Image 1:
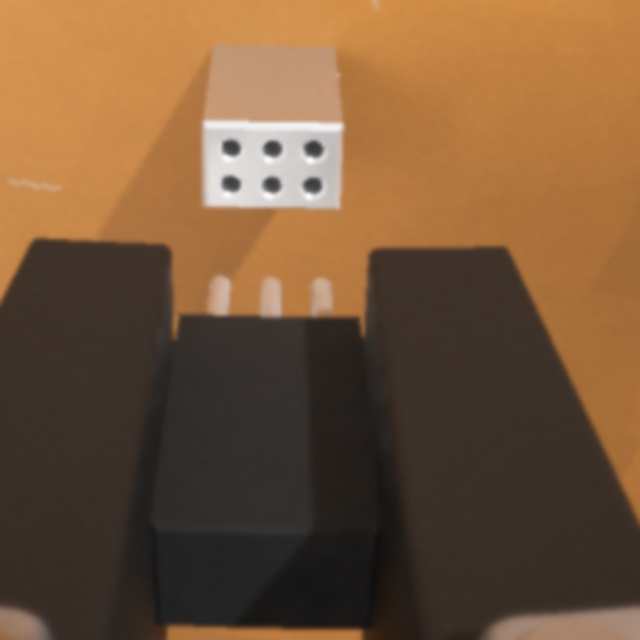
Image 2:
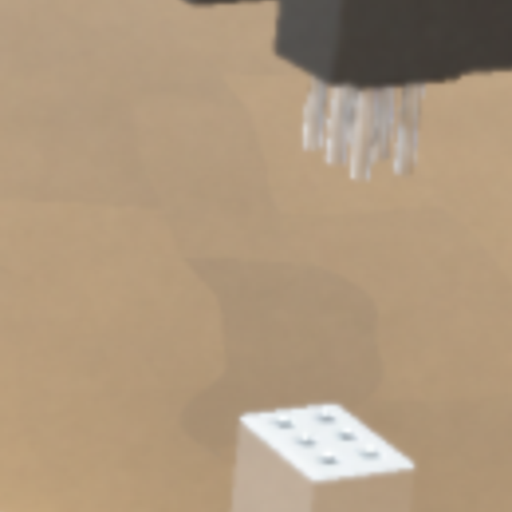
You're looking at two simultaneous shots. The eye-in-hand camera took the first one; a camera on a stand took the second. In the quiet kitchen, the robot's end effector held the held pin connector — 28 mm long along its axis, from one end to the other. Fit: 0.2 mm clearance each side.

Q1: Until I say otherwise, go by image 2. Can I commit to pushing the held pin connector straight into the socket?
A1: Yes. It's lined up and straight, so slide it straight in.
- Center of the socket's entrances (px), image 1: (272, 168)
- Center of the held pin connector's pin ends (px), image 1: (270, 306)
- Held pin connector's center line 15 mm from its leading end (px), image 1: (267, 437)
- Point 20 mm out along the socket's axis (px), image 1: (270, 292)
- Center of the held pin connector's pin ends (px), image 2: (357, 159)
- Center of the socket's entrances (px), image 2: (326, 437)
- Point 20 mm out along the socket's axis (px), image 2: (353, 182)
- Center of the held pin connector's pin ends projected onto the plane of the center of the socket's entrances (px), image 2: (327, 437)
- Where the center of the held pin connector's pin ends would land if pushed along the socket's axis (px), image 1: (272, 169)
